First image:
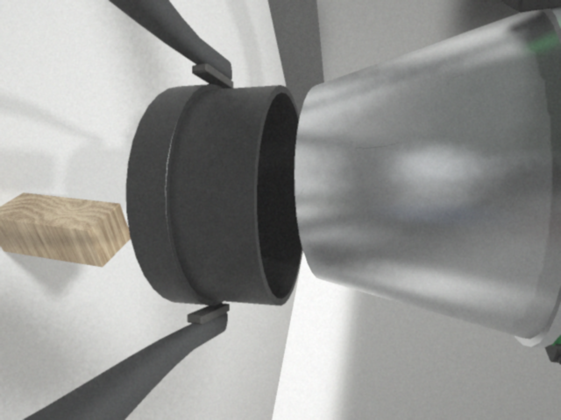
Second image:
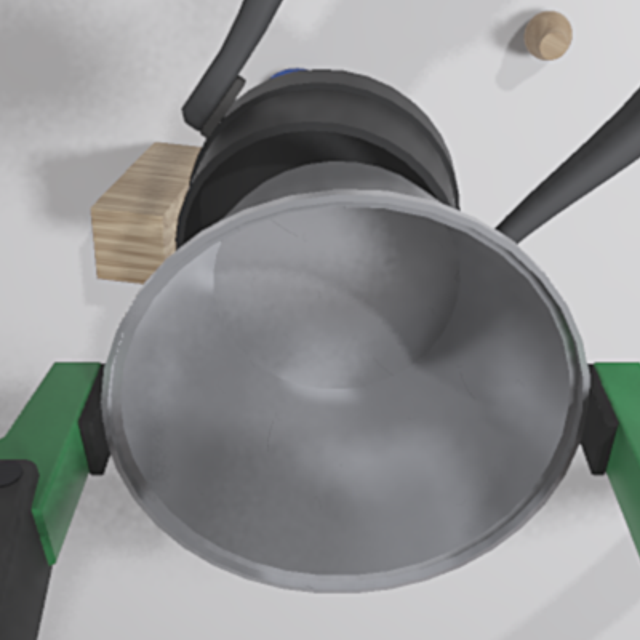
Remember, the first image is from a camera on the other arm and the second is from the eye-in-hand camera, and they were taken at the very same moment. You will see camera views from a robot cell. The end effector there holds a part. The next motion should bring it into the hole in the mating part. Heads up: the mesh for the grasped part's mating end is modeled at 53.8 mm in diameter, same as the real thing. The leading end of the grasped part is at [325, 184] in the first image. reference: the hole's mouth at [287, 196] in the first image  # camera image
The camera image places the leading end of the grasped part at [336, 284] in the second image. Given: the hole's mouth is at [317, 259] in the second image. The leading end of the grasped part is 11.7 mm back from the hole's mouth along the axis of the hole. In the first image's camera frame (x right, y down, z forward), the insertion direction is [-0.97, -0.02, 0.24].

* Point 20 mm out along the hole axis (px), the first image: [355, 197]
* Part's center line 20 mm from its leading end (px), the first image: [398, 182]
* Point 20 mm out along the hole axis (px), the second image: [310, 308]
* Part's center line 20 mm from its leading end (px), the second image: [340, 332]
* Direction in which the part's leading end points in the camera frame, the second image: [-0.04, -0.49, 0.87]
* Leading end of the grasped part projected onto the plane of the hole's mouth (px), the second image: [339, 257]
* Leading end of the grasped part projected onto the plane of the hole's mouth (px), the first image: [285, 184]

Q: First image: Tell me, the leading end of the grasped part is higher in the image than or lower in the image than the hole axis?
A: Higher

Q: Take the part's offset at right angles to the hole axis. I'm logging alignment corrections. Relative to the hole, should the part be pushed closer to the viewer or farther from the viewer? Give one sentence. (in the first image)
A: It should be pushed farther from the viewer.

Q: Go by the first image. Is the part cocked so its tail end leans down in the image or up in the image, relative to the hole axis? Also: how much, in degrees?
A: 1.4° up

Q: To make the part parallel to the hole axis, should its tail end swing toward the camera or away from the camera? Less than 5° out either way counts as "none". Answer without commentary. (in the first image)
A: Away

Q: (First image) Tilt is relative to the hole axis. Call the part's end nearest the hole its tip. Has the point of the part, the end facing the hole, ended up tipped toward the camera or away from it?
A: Away from it

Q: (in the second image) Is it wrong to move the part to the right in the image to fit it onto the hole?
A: Yes

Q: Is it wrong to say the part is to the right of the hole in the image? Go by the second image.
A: No
